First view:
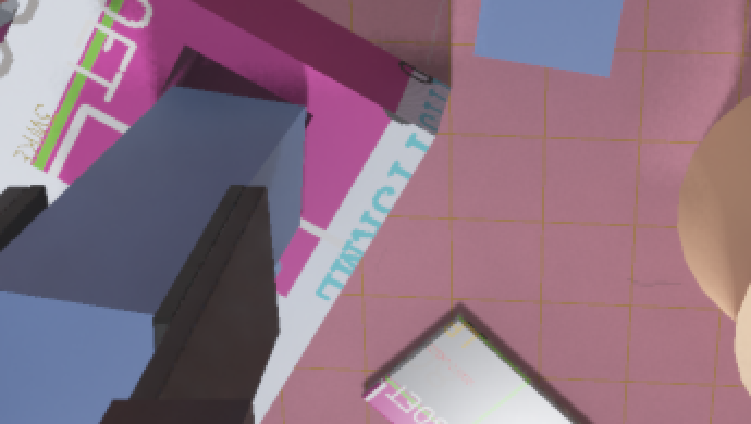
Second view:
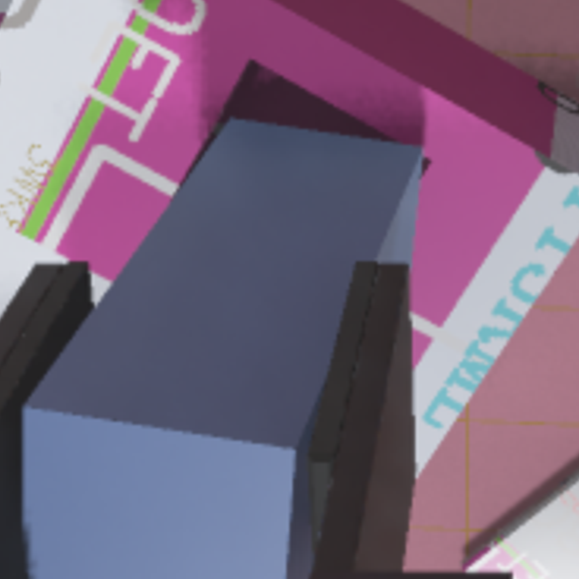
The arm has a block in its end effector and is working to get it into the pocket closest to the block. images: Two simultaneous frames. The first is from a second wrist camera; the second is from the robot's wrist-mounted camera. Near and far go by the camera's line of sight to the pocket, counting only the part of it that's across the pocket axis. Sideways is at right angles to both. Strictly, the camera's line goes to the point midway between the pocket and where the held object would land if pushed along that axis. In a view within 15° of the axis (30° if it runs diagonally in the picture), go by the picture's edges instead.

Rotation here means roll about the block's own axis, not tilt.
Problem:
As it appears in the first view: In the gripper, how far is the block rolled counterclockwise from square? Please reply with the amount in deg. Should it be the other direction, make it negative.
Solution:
-7

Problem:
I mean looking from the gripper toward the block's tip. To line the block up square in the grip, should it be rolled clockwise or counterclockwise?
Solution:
counterclockwise

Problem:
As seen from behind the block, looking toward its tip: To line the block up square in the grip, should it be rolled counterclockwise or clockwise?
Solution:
counterclockwise
